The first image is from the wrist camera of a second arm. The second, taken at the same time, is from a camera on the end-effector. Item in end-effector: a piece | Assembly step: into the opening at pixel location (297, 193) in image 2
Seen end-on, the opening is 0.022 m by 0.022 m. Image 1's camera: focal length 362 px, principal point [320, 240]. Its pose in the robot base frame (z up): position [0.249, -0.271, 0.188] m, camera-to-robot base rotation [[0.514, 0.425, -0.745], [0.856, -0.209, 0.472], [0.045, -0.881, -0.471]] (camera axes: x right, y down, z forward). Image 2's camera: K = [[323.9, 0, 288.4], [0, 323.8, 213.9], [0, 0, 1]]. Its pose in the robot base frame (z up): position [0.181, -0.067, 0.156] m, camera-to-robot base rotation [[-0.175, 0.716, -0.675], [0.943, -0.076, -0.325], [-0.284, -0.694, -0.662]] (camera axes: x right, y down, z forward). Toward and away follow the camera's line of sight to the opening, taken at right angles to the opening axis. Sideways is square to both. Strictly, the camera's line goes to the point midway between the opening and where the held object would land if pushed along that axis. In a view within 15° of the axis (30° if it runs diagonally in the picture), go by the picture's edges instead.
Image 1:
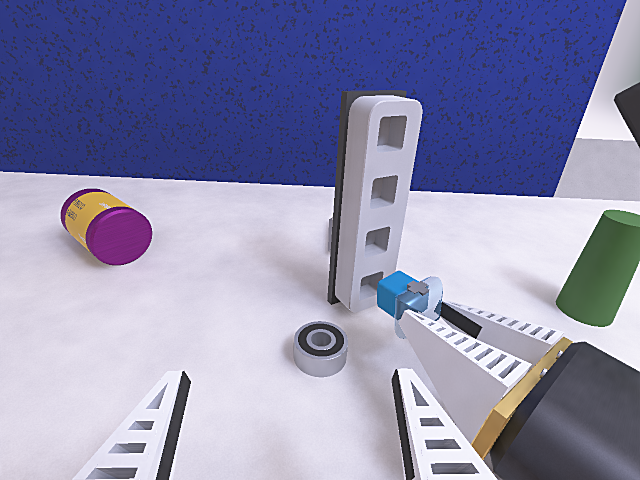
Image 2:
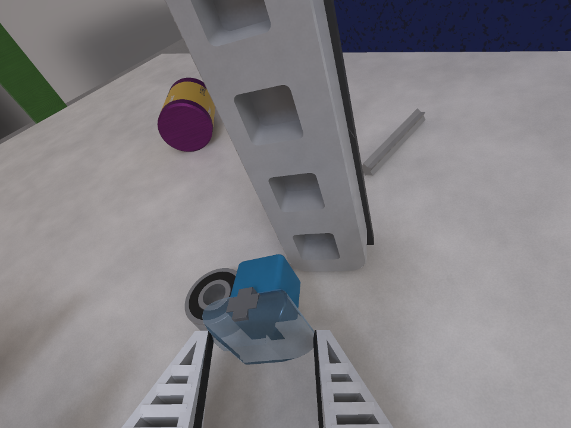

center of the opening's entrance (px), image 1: [377, 242]
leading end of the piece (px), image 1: [388, 288]
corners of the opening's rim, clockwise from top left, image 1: [366, 231], [390, 225], [386, 251], [363, 258]
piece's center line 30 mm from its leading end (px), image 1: [423, 310]
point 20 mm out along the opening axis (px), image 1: [395, 254]
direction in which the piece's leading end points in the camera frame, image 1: [-0.59, -0.37, 0.72]
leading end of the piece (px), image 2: [270, 272]
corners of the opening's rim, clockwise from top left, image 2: [266, 178], [315, 172], [325, 208], [281, 212]
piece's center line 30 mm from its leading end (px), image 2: [259, 337]
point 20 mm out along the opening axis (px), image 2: [289, 226]
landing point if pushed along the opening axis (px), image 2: [283, 221]
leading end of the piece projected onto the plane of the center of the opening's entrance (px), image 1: [361, 266]
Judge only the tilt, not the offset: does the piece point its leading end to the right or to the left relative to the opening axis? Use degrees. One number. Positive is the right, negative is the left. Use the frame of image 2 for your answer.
-4
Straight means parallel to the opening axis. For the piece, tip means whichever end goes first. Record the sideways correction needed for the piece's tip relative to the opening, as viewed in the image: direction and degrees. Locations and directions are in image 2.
Right, 4°
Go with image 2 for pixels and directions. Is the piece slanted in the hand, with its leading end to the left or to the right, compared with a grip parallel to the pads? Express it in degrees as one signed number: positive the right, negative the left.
7
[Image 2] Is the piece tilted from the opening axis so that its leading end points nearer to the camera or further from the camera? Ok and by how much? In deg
further, 4°
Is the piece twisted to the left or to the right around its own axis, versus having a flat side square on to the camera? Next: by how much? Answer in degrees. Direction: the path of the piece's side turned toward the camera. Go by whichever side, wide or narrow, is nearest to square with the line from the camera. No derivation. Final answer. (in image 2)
left, 32°
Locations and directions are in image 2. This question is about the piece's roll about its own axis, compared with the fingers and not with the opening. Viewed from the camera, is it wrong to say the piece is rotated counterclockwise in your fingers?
No
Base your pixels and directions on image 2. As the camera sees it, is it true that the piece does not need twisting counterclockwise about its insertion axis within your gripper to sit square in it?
Yes
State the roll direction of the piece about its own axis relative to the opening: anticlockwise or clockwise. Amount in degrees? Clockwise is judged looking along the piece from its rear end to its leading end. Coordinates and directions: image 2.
anticlockwise, 7°
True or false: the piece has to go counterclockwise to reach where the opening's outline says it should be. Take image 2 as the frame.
False.
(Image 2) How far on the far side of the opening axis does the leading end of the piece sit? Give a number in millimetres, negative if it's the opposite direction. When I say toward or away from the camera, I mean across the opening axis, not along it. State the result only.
21.1
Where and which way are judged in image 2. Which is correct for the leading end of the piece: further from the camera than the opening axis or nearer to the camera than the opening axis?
further
